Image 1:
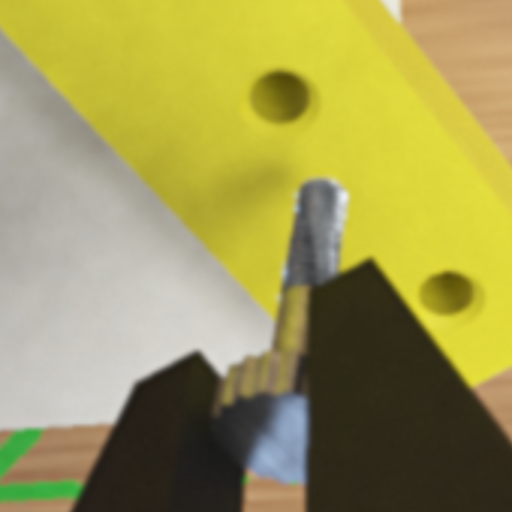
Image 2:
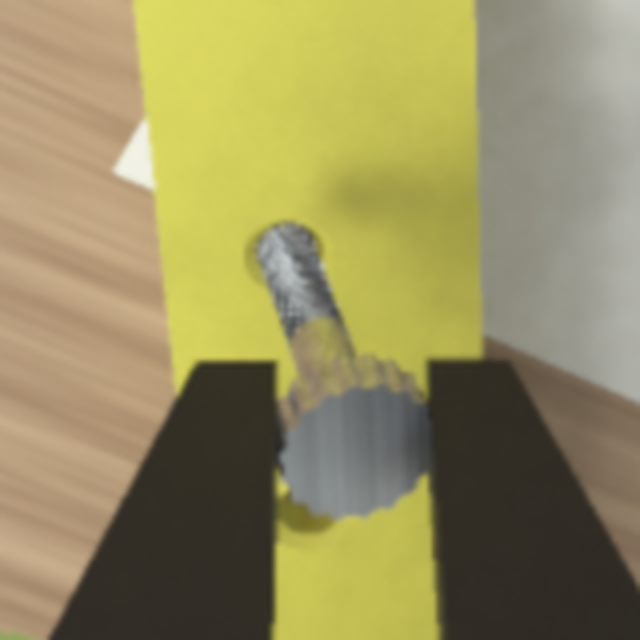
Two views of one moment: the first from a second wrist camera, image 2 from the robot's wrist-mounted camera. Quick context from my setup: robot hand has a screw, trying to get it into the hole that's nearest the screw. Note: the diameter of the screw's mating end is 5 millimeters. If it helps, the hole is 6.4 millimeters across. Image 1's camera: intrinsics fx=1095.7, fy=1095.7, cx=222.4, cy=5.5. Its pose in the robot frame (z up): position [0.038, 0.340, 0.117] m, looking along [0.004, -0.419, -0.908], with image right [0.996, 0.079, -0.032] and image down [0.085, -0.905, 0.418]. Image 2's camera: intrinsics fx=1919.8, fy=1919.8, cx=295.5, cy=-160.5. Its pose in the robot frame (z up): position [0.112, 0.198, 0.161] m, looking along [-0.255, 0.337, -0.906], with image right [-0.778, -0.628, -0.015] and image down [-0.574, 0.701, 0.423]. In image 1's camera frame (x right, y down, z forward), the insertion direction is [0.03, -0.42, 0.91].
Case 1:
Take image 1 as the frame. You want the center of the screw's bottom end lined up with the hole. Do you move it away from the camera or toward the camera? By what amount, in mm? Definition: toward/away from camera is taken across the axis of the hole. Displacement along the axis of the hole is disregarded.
Toward, 6.0 mm
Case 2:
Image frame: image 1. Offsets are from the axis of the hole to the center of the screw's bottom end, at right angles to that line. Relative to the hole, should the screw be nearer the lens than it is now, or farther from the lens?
Nearer
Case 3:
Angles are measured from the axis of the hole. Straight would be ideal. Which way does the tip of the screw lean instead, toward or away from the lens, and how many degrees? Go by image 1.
Toward the lens, 9°
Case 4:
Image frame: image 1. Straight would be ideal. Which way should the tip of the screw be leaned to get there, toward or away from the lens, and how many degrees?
Away from the lens, 9°
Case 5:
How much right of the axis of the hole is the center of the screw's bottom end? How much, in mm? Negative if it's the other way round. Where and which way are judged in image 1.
+3.7
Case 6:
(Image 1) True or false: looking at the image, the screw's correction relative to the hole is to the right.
False
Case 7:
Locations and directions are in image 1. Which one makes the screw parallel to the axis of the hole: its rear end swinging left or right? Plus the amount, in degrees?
Right, 9°
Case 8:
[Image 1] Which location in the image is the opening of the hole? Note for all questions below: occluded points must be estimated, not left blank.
(279, 103)
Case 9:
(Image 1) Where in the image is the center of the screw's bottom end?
(322, 194)
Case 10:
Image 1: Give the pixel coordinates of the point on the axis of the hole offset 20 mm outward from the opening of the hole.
(283, 218)
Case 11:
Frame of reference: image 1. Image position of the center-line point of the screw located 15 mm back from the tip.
(304, 314)
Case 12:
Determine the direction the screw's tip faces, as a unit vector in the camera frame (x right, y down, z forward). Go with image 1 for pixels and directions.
[0.18, -0.56, 0.81]
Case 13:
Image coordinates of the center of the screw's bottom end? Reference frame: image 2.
(284, 246)
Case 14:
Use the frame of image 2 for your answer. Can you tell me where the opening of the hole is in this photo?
(289, 257)
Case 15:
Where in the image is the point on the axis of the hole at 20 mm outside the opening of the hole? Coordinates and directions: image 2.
(285, 408)
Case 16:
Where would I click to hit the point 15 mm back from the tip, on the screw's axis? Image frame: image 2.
(322, 351)
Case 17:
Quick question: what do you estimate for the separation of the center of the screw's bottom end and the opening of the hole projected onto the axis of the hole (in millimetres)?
7.9 mm
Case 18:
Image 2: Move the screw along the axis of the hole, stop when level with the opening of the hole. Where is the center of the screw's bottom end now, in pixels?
(286, 193)
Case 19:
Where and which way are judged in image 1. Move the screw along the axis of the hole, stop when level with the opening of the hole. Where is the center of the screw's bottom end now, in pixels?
(318, 151)
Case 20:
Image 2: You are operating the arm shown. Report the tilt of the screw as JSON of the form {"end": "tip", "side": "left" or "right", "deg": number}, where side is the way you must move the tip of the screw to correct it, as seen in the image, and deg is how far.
{"end": "tip", "side": "right", "deg": 13}
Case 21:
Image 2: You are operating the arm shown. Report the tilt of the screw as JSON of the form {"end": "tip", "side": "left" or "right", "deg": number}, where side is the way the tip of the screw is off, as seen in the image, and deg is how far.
{"end": "tip", "side": "left", "deg": 13}
